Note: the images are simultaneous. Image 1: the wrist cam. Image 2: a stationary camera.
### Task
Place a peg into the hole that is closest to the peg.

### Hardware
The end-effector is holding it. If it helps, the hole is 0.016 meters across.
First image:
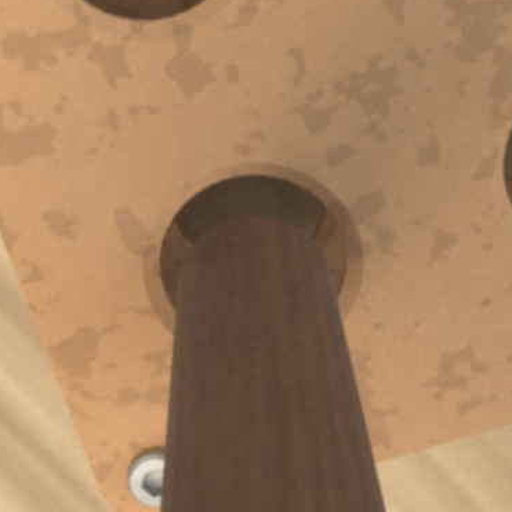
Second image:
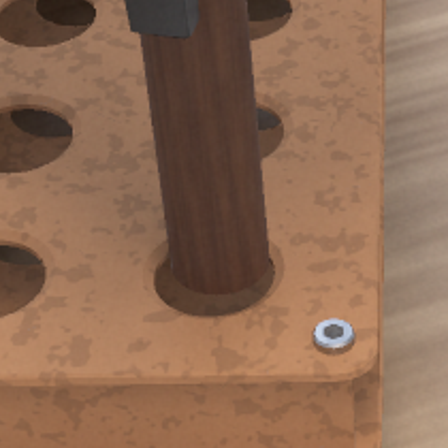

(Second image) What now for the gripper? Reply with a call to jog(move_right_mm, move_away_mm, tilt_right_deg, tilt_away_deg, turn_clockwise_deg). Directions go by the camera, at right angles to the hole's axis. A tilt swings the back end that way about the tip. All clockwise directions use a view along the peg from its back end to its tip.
jog(-1.0, 0.4, 0, 0, 0)
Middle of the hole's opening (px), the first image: [253, 267]
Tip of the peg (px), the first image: [255, 287]
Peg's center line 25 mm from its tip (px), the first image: [267, 453]
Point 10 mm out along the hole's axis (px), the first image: [257, 319]
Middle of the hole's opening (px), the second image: [213, 270]
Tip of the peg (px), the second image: [220, 261]
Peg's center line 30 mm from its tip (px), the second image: [199, 72]
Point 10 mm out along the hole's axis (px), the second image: [206, 211]
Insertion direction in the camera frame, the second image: [0.06, 0.72, 0.69]
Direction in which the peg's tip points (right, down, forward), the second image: [0.06, 0.72, 0.69]
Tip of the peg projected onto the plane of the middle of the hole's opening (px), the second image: [221, 271]
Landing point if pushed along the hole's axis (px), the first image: [254, 279]
